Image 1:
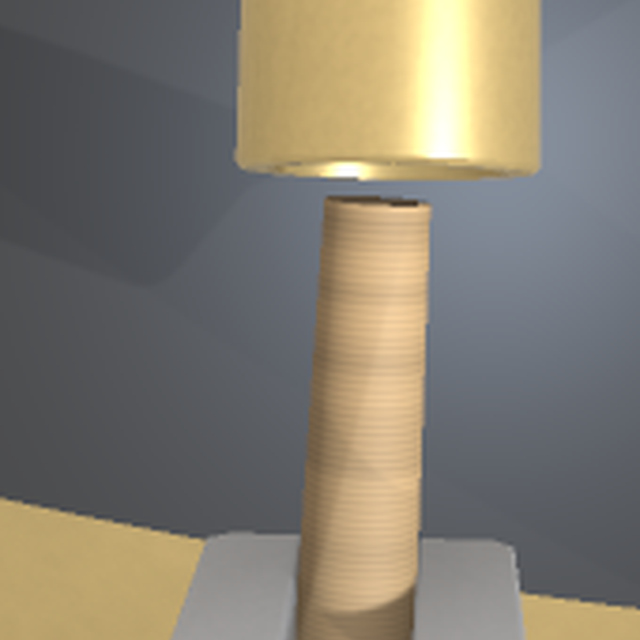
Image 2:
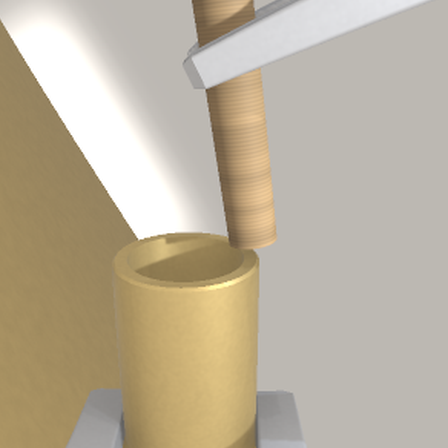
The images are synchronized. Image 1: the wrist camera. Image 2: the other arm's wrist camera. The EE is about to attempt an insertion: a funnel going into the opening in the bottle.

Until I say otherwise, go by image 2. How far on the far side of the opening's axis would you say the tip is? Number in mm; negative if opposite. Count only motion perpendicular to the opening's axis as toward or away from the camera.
+0.2
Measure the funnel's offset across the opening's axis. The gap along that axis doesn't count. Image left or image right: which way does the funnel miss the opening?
Image right
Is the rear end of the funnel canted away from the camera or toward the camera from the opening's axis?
Away
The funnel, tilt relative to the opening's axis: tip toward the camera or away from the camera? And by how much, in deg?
2 degrees toward
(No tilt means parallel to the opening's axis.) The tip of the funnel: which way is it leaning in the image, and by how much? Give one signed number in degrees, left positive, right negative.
-7°
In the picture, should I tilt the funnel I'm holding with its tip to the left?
Yes
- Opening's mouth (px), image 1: (387, 172)
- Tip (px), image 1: (377, 200)
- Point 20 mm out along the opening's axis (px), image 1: (382, 458)
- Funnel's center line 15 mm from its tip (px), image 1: (365, 430)
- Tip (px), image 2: (253, 240)
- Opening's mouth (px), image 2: (185, 257)
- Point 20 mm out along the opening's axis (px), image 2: (182, 119)
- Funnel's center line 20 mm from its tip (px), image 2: (235, 101)
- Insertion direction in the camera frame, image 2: [0.01, 0.96, 0.28]
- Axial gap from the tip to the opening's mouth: 2.4 mm
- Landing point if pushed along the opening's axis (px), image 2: (252, 256)
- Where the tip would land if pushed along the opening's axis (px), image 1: (378, 163)
